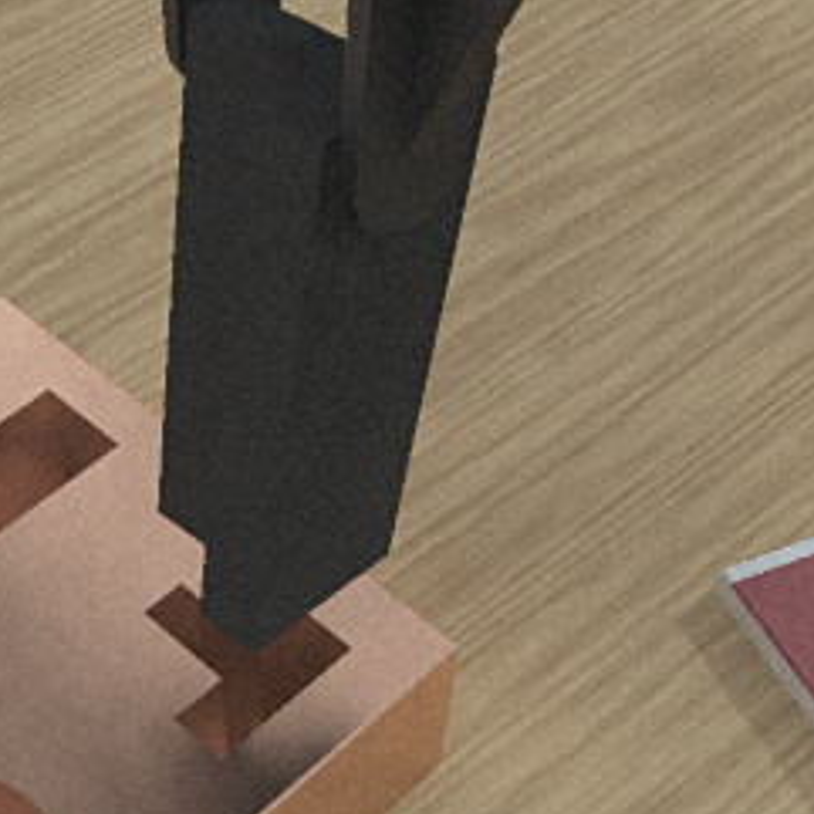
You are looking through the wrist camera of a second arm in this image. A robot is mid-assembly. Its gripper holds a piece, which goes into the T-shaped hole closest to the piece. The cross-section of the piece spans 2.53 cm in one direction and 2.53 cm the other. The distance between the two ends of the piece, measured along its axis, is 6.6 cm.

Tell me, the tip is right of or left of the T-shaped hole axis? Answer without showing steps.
right

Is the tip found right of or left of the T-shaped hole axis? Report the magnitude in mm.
right, 3.9 mm

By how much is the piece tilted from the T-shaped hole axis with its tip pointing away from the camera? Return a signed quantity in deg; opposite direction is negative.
-8

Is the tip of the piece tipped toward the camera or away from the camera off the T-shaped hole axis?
toward

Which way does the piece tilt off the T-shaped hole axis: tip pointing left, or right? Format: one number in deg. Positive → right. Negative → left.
-7

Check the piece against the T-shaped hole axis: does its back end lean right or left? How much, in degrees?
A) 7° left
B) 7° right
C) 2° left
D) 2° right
B

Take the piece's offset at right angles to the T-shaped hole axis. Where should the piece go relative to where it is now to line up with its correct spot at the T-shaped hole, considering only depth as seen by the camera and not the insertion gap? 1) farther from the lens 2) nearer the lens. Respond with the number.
1

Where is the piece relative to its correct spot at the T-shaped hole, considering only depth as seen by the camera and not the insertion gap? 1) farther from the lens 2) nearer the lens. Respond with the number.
2

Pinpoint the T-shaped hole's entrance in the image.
(223, 648)

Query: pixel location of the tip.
(248, 549)

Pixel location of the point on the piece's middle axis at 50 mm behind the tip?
(292, 193)

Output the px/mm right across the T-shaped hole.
7.1

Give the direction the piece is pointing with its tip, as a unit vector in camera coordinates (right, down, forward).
[-0.05, 0.66, 0.75]

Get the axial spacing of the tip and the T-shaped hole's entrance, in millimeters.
25.2 mm

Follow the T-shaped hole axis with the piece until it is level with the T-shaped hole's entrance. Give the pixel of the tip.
(251, 660)
